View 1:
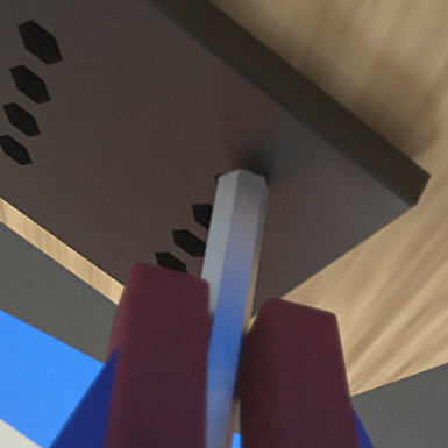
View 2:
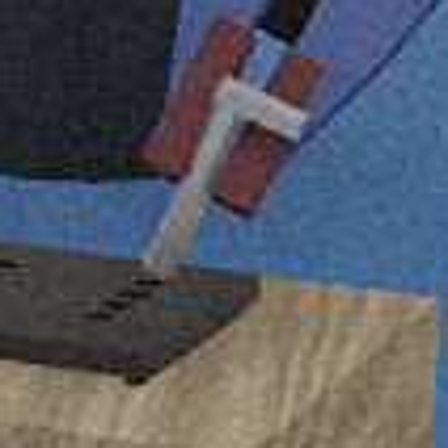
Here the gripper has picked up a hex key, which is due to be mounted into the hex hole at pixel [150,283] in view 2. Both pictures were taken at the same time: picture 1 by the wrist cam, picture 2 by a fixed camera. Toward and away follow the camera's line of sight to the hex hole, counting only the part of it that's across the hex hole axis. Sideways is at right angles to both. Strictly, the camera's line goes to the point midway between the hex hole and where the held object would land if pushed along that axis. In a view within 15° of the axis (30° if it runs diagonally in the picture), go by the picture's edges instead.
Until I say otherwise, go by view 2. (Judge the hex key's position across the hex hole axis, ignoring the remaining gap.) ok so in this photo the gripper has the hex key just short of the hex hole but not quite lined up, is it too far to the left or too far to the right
too far to the right
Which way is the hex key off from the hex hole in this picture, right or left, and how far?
Right, 1 mm
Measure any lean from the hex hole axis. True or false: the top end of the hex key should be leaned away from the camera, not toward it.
True
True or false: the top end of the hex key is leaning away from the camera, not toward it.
False
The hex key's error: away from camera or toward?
Away from the camera.
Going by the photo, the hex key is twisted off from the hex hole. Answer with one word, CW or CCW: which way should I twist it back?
CW
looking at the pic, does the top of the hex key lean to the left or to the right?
right
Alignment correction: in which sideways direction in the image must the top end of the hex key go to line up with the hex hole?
Left
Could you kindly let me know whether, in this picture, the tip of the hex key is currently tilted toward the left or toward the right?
The tip is tilted toward the left.
